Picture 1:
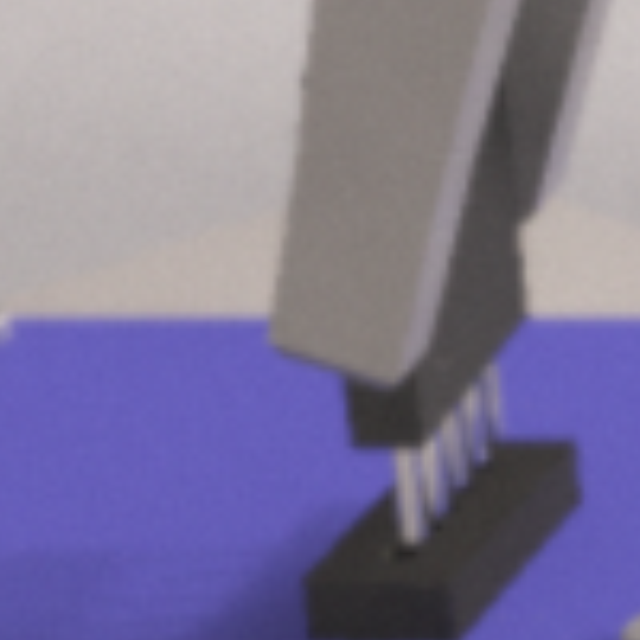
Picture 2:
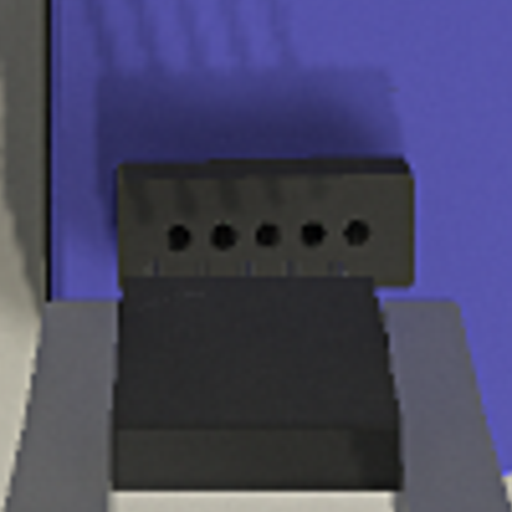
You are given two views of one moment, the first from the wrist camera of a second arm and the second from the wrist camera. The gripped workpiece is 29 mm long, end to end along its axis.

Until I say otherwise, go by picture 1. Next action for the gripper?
Swing the gripped workpiece's tail end 4 degrees away from the camera, pivoting on its tip. Move the gripped workpiece 0.8 mm left and 2.3 mm away from the camera. Then slide it straight in.
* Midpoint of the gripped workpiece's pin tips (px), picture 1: [454, 484]
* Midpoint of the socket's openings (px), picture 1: [442, 507]
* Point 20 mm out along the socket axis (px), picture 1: [412, 184]
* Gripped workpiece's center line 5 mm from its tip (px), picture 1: [445, 406]
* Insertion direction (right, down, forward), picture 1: [0.17, 0.87, 0.47]
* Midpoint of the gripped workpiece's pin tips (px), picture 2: [246, 268]
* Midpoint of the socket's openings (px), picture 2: [267, 235]
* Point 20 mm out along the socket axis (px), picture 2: [297, 350]
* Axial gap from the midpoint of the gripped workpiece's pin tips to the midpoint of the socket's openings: 2.3 mm
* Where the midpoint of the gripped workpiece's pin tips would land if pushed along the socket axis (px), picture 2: [243, 256]
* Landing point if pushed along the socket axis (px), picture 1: [457, 520]
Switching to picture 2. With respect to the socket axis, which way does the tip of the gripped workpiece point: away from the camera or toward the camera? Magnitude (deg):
1 degree away
